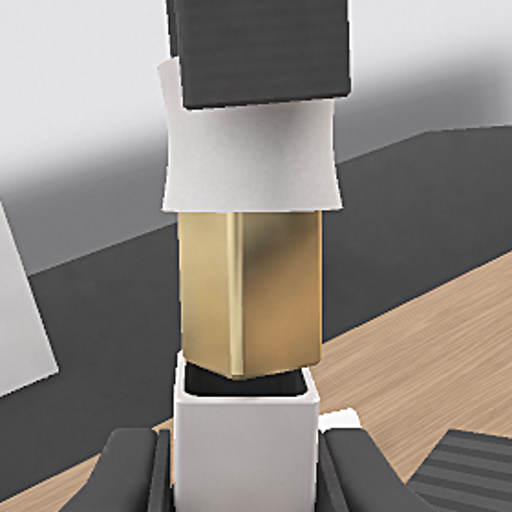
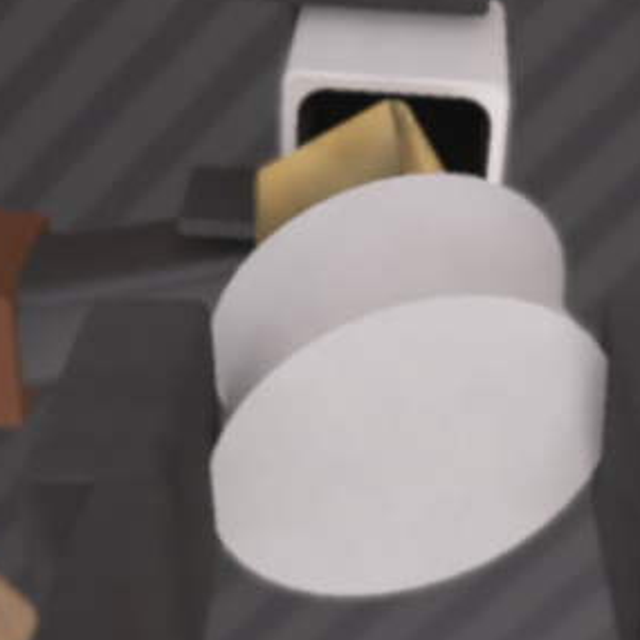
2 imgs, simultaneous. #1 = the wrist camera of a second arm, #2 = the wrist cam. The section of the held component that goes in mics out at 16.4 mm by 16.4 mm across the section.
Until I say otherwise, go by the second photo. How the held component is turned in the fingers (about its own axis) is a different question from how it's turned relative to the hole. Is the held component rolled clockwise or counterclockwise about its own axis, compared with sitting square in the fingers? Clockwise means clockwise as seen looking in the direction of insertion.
counterclockwise
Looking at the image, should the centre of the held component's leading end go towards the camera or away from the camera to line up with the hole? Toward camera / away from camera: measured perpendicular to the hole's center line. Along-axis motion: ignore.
towards
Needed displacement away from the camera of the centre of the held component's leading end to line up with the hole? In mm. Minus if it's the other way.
-1.0
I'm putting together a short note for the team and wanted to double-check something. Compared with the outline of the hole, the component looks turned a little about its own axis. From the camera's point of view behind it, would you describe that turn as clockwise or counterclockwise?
Counterclockwise
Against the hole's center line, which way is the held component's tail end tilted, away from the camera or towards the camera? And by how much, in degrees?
1.7° towards
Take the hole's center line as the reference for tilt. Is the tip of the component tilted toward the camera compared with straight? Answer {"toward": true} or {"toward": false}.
{"toward": false}
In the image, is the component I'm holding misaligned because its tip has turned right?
No
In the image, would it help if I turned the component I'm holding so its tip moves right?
Yes
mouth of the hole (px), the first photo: (243, 372)
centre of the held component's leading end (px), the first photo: (250, 361)
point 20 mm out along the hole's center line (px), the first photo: (245, 248)
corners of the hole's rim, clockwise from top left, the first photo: (186, 351), (295, 351), (310, 396), (182, 396)
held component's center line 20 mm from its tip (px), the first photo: (248, 231)
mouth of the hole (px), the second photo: (390, 183)
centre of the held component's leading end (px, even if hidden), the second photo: (364, 202)
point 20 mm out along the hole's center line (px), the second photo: (382, 280)
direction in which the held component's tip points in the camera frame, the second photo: [-0.10, -0.56, 0.82]
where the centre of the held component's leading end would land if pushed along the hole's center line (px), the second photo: (365, 190)
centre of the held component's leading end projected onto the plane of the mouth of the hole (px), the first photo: (250, 378)
